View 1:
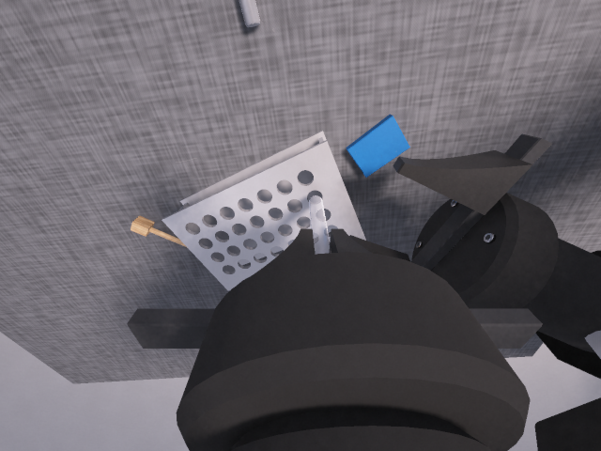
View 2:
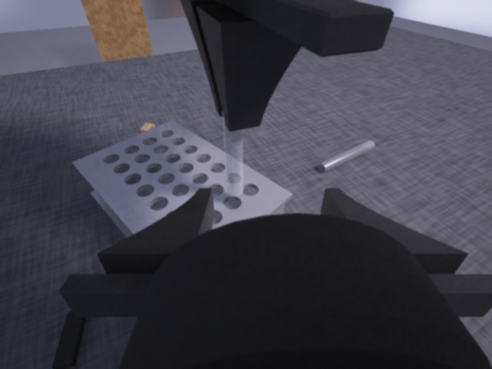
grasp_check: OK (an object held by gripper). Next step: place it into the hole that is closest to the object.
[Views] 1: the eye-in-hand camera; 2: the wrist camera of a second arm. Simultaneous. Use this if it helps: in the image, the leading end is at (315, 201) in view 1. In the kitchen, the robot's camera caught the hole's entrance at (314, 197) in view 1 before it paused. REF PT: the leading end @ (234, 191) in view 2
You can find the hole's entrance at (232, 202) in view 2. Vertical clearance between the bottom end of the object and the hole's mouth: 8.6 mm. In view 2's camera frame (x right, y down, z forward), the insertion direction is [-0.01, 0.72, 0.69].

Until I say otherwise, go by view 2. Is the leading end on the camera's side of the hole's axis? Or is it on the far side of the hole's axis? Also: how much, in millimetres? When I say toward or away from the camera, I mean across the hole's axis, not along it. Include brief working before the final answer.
View 2: leading end at (234, 191), hole at (232, 202)
View 1: leading end at (315, 201), hole at (314, 197)
Let g be the gap along the axis, d the offset away from view 2's camera, and s the offset to the right in view 2
s ≈ 1.6 mm
In view 2 it looks 6.2 mm out along the axis: 0.67 g + 0.74 d - 0.01 s = 6.2
In view 1 it looks 0.2 mm across the axis (right is positive): -0.9 d + 0.43 s = 0.2
Solving: g = 8.7 mm, d = 0.5 mm
Answer: far side, 0.5 mm
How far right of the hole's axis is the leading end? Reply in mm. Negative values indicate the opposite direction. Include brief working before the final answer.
Leading end at (234, 191), hole at (232, 202)
Gap along the axis ≈ 8.6 mm
Pushed straight in, it lands at (235, 201)
Its miss has a component of 2.7 px right
Scale that way ≈ 1.7 px/mm
Offset = 2.7 / 1.7 = 1.6 mm
Answer: 1.6
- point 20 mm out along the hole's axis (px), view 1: (316, 212)
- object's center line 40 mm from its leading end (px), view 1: (320, 238)
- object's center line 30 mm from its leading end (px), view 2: (233, 147)
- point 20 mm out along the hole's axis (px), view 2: (231, 177)
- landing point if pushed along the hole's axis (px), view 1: (314, 195)
